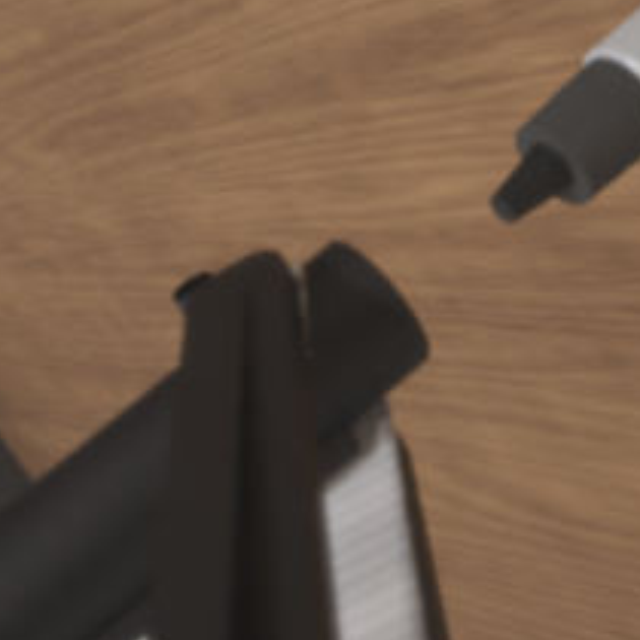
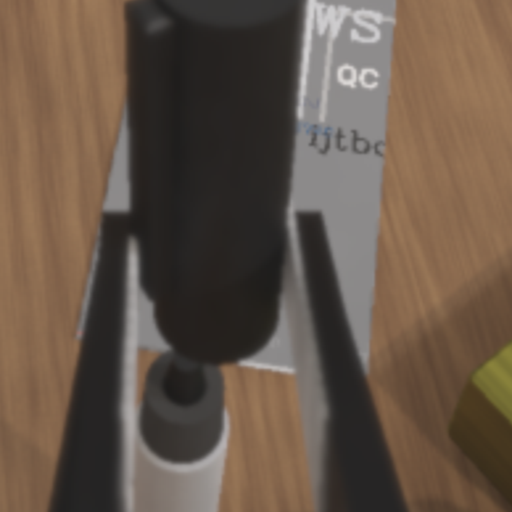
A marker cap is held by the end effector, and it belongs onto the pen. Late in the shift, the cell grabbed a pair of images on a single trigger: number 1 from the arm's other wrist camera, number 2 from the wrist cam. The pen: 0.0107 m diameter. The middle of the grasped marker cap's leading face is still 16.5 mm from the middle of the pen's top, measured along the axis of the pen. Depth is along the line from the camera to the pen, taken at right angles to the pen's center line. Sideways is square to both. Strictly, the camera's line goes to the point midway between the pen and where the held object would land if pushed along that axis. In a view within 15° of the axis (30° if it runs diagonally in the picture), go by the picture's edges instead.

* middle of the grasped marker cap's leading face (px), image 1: (381, 298)
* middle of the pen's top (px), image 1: (502, 210)
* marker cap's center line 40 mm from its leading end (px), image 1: (26, 594)
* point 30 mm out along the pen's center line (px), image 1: (274, 411)
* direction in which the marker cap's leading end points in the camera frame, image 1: [0.77, -0.57, 0.29]
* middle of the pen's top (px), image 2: (187, 358)
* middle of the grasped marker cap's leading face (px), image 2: (216, 310)
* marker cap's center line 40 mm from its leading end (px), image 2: (226, 57)
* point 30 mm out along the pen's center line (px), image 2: (198, 227)
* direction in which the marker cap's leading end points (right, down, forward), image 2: [0.00, 0.73, 0.68]
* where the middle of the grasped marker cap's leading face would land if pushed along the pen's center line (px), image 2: (208, 376)
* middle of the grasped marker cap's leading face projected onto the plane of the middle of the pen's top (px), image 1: (503, 191)
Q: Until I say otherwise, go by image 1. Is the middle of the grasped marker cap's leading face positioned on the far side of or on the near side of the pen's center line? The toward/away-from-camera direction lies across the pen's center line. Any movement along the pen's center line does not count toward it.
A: near side
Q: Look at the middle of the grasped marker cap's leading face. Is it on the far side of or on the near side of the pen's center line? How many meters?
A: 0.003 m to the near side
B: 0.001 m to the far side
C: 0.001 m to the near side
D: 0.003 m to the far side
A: A
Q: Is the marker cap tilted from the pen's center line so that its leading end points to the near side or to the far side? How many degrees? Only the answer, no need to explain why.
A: near side, 6 degrees
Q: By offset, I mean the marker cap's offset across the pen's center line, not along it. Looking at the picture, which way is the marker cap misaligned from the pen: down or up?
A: Up
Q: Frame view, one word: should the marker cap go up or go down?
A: down
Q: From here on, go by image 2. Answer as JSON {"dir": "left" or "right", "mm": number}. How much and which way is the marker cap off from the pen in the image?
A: {"dir": "right", "mm": 3}
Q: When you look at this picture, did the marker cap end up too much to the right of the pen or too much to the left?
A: right
